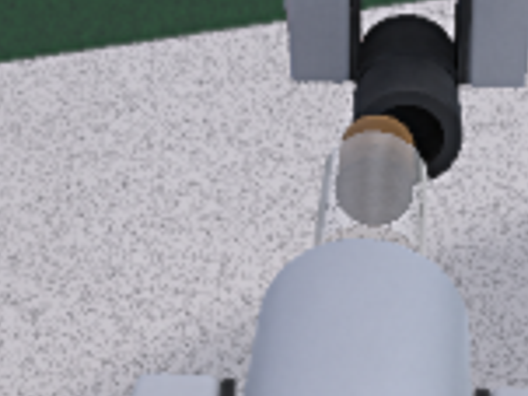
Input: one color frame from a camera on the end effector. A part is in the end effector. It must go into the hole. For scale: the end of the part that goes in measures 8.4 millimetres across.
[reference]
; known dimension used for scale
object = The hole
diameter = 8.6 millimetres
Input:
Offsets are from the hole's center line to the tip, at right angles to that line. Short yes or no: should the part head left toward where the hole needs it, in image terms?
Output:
No
